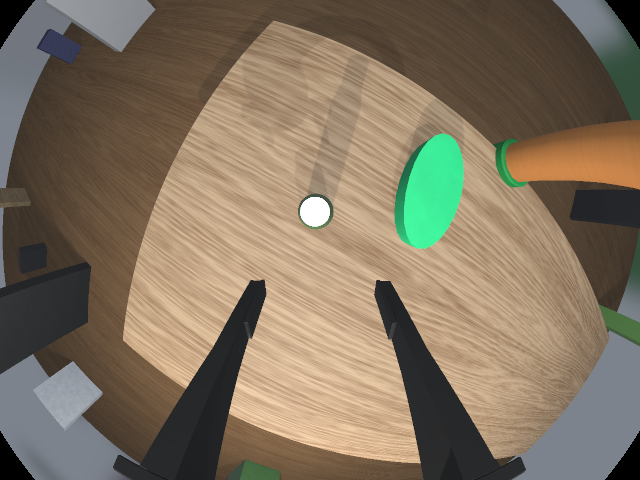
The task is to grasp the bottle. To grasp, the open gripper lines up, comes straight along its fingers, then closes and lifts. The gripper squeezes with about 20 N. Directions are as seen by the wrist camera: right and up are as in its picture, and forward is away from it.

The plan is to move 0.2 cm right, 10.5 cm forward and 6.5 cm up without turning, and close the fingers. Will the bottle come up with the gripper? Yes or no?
Yes

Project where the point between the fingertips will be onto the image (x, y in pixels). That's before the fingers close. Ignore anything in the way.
(322, 203)

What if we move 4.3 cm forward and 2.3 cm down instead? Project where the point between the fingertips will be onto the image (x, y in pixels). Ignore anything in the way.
(320, 305)

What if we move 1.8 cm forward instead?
(320, 282)

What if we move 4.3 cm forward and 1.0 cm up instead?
(320, 262)

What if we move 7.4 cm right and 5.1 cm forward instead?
(409, 272)
